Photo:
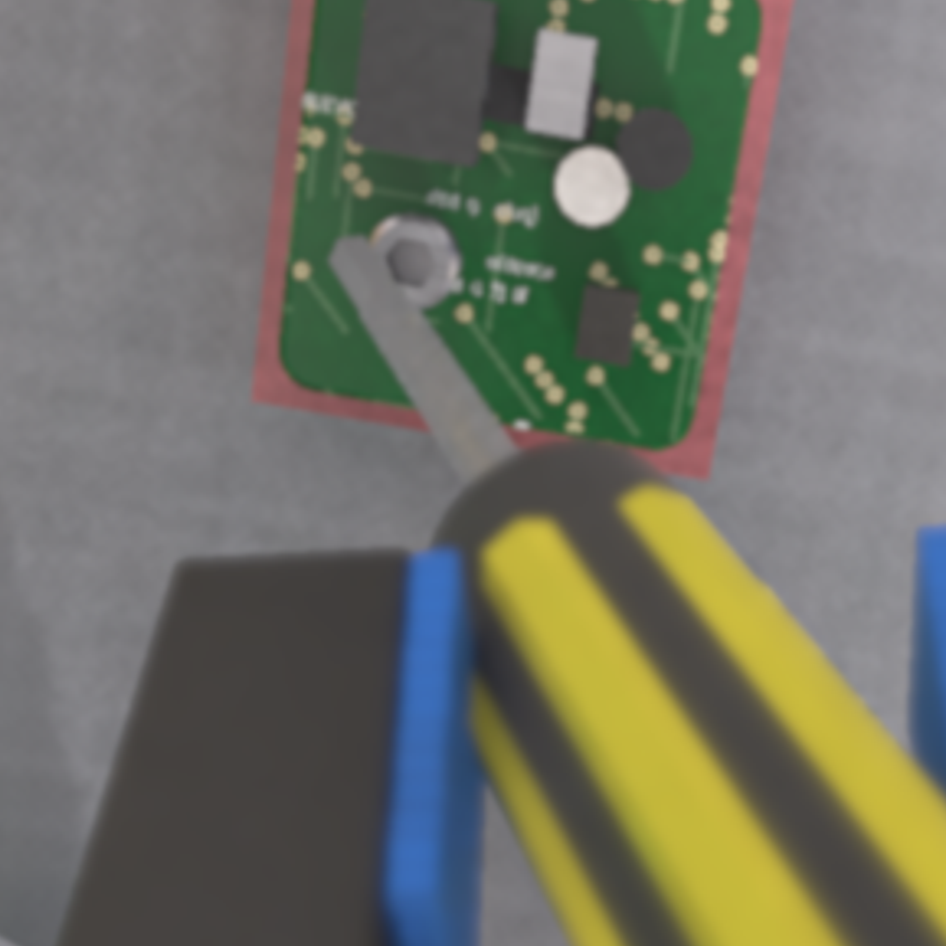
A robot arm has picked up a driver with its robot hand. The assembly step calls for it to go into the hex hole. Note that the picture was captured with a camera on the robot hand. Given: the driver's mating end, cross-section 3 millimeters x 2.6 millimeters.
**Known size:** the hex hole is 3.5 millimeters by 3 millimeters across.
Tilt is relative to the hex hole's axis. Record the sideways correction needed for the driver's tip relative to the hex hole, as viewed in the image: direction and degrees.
Right, 16°
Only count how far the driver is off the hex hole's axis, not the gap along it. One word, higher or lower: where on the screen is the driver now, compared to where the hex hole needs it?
higher
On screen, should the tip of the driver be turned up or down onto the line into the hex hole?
down
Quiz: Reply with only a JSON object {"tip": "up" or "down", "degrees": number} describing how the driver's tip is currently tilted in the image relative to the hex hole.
{"tip": "up", "degrees": 12}
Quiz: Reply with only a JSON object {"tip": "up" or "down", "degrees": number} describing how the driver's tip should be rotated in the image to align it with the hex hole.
{"tip": "down", "degrees": 12}
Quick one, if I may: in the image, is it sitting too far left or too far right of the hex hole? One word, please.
left
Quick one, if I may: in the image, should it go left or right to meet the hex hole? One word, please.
right
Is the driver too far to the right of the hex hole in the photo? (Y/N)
N
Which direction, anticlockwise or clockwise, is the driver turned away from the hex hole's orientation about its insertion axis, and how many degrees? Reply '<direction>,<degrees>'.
anticlockwise,13
